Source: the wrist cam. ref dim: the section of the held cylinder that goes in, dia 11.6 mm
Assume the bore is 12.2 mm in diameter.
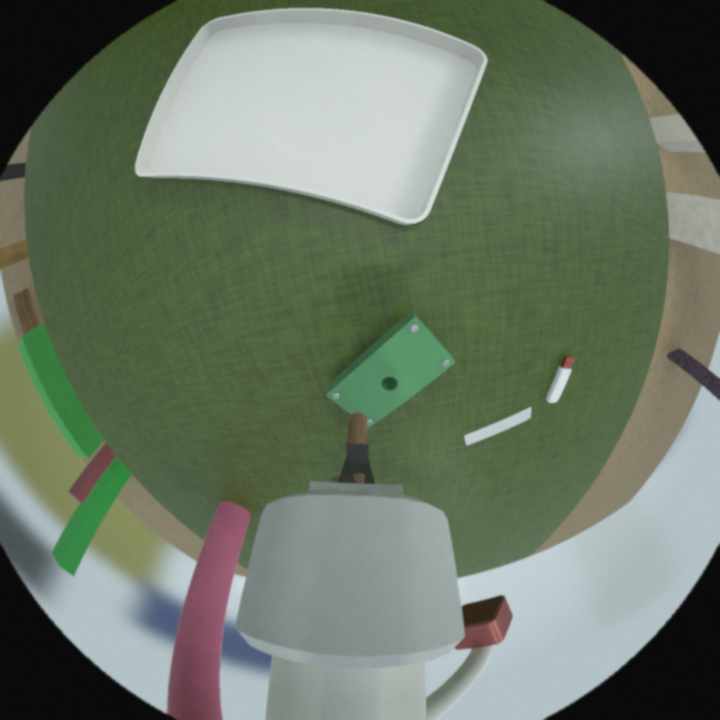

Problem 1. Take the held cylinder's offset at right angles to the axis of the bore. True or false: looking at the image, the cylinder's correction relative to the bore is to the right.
True
